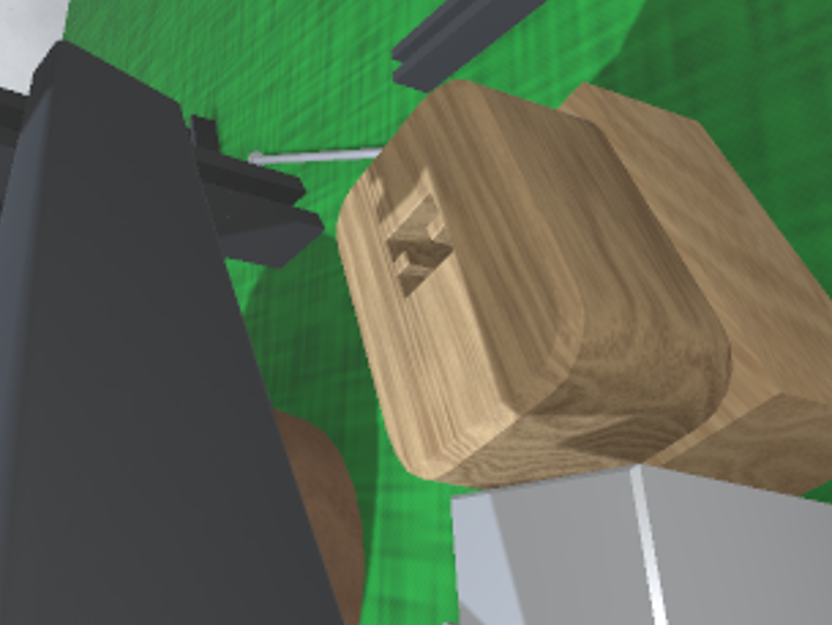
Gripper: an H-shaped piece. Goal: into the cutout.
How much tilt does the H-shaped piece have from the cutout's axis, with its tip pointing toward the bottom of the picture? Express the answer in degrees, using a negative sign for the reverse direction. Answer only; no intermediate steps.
0
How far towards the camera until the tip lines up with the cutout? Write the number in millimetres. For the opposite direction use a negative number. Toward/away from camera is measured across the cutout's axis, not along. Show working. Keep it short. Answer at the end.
Tip at [291, 223], cutout at [416, 244]
Gap along the axis ≈ 14.8 mm
Pushed straight in, it lands at [379, 247]
Its miss has a component of 35.2 px further from the camera
Scale that way ≈ 4.04 px/mm
Offset = 35.2 / 4.04 = 8.7 mm
=> +8.7
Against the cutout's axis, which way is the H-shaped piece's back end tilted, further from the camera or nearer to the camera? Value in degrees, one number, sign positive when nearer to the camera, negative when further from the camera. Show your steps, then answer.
If it were straight, the H-shaped piece would be seen about 63° from end-on
It's seen about 43° from end-on
Its back end leans 63 - 43 = 20° nearer to the camera, so its tip points further from the camera
=> +20
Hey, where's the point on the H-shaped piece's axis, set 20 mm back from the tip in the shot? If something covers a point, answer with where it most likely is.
[188, 197]
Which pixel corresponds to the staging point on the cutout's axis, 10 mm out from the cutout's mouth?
[354, 228]
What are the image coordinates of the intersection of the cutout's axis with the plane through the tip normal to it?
[323, 219]
